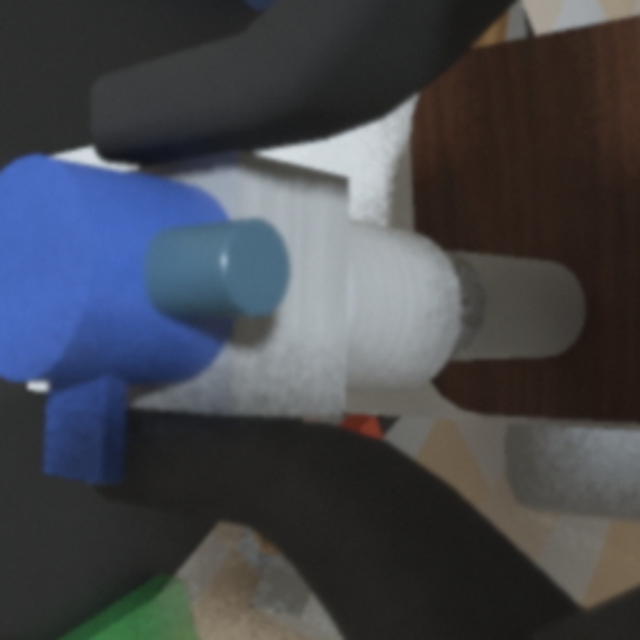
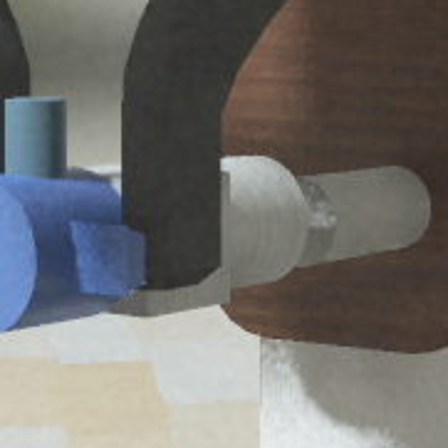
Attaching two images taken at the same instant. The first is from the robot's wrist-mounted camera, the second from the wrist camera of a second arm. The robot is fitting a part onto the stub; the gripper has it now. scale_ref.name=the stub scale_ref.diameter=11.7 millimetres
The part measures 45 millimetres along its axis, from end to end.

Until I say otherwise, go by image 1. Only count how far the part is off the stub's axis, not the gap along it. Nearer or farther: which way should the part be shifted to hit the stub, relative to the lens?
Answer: Farther
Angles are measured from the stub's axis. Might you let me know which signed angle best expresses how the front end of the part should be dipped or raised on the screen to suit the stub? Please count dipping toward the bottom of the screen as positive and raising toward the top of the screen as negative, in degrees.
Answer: -3°
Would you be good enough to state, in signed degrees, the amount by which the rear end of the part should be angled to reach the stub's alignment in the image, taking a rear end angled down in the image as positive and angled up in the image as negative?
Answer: +3°
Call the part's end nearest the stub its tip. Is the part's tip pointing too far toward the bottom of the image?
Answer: Yes
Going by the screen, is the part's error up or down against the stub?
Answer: The error is down on the screen.
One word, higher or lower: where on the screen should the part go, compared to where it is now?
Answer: higher
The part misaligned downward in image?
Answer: Yes
